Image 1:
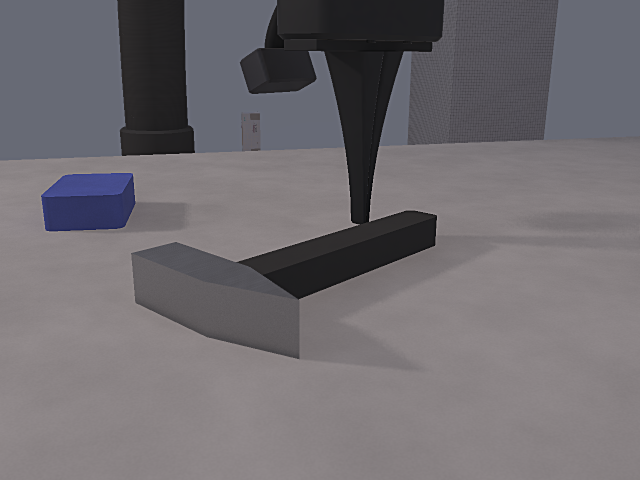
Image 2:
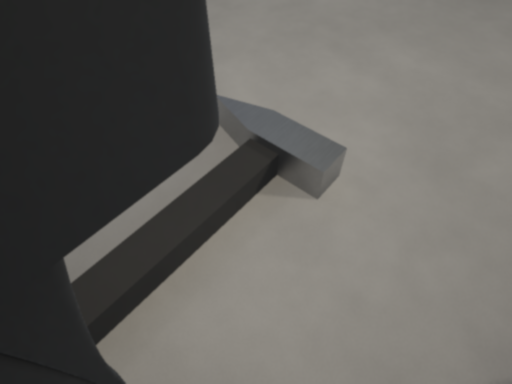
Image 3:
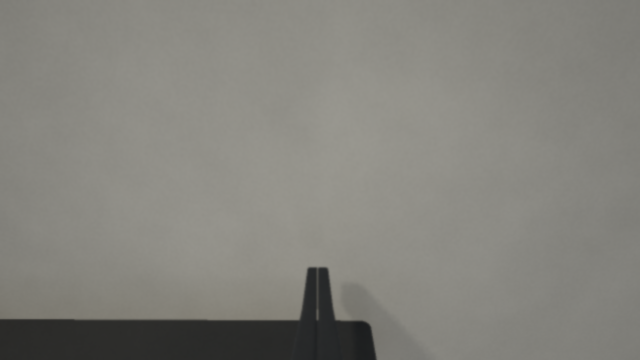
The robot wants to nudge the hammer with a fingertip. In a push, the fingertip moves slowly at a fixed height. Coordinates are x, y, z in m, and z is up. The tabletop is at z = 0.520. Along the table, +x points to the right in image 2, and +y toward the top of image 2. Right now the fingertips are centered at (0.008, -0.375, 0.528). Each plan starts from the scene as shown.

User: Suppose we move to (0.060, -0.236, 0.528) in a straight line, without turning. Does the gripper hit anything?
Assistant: Yes

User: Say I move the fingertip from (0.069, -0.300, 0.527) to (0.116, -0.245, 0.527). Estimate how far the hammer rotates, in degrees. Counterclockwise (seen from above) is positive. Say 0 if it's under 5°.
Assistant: 39

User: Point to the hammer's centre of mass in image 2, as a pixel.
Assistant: (271, 152)

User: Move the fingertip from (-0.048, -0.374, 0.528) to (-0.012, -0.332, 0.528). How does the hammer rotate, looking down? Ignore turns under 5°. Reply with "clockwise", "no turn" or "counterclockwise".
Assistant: no turn

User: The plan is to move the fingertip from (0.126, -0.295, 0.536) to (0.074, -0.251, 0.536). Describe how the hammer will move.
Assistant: It slides along with almost no turn.

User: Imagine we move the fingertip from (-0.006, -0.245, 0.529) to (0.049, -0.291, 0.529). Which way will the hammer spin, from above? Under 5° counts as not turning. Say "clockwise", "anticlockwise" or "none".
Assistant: anticlockwise

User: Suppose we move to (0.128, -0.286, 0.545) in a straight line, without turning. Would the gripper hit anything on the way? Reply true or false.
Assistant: false

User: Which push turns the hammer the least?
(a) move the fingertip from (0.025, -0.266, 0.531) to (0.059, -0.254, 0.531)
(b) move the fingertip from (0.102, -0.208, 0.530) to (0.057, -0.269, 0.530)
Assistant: (b)

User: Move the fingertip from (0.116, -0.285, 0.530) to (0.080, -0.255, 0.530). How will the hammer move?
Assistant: It slides along with almost no turn.

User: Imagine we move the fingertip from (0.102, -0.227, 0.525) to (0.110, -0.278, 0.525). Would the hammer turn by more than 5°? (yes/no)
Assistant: yes

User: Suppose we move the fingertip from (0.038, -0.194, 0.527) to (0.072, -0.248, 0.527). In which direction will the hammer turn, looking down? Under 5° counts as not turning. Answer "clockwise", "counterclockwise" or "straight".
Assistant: counterclockwise

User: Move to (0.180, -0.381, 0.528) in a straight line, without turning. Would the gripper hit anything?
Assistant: Yes.

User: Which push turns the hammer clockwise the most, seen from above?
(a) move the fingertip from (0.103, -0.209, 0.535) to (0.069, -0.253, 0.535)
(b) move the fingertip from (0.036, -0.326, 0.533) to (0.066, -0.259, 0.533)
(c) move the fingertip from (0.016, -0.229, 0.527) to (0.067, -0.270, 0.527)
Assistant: (b)

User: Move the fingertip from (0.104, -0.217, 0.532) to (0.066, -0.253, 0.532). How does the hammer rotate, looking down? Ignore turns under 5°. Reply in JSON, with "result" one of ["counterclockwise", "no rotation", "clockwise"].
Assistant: {"result": "no rotation"}
